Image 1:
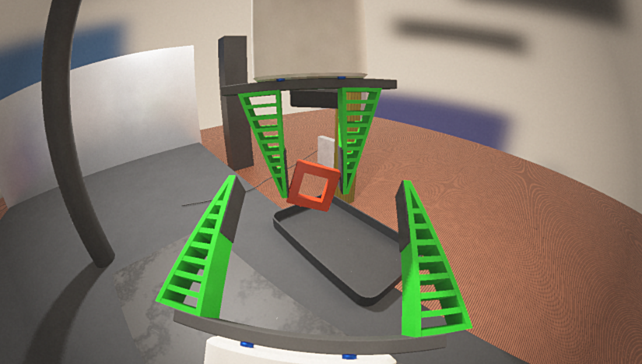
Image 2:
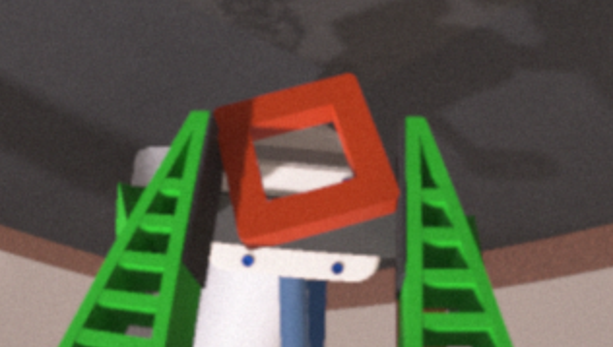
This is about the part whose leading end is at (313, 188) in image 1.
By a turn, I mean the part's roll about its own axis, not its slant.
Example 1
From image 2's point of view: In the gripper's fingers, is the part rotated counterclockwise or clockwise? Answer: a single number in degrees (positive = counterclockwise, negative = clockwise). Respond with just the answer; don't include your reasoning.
19
